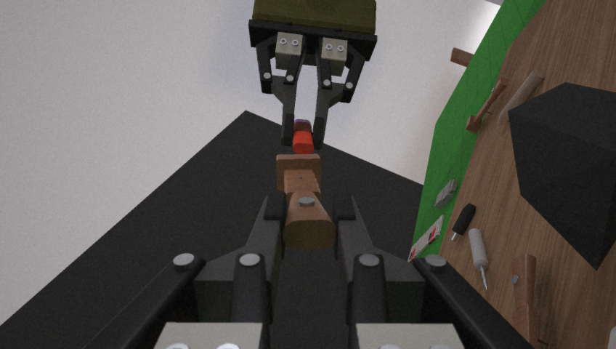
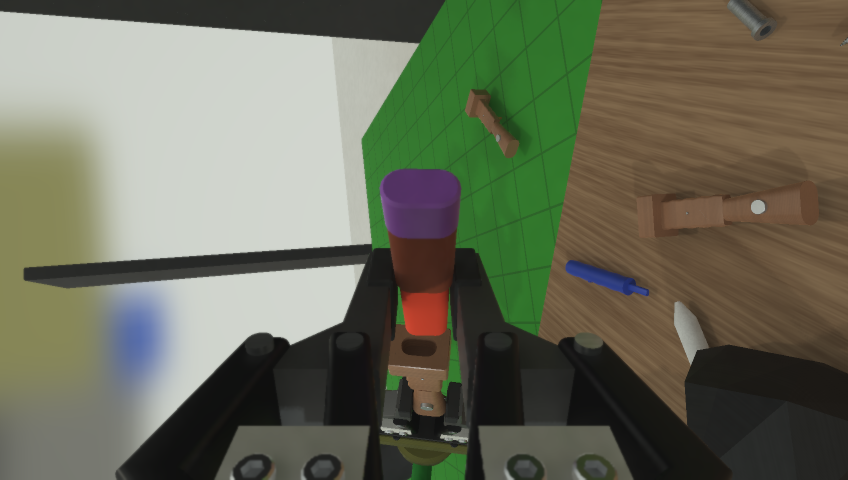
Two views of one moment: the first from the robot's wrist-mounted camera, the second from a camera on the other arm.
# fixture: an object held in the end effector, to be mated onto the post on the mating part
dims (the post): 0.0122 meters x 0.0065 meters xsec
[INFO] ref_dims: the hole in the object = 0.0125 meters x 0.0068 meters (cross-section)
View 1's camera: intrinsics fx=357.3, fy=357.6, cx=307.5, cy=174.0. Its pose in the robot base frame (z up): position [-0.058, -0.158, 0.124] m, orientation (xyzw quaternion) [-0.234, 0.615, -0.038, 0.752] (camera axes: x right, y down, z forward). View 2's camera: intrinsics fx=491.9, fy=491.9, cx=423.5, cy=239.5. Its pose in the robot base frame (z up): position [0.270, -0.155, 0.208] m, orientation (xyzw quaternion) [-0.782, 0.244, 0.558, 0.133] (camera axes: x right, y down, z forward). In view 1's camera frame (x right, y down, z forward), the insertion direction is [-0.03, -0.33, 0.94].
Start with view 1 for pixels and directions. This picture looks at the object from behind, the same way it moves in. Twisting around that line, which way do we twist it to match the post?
Clockwise.

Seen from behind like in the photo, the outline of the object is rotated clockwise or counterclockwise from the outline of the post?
counterclockwise

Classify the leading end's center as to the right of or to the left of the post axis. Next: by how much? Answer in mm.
Left, 3 mm

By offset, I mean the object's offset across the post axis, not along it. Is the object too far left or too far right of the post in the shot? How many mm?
Left, 3 mm

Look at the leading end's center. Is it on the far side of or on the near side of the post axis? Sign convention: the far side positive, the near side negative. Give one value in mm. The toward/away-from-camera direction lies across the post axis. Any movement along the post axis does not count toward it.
2

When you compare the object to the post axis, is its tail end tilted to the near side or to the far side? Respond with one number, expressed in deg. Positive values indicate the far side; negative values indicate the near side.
-4

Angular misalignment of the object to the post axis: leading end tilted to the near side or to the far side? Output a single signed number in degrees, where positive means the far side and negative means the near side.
4
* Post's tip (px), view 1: [303, 148]
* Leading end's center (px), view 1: [297, 169]
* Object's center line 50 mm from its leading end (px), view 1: [304, 204]
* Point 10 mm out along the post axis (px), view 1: [303, 153]
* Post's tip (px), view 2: [426, 324]
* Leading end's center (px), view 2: [418, 346]
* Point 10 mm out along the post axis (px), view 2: [426, 335]
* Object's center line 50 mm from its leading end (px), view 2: [426, 389]
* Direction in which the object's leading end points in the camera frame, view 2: [-0.06, -0.55, -0.83]
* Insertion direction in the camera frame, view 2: [-0.02, -0.49, -0.87]
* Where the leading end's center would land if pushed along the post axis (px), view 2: [416, 315]
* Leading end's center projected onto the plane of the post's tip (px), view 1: [297, 152]

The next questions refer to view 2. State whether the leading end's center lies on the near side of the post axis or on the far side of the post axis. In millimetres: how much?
Far side, 3 mm

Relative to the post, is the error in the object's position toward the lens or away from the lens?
Away from the lens
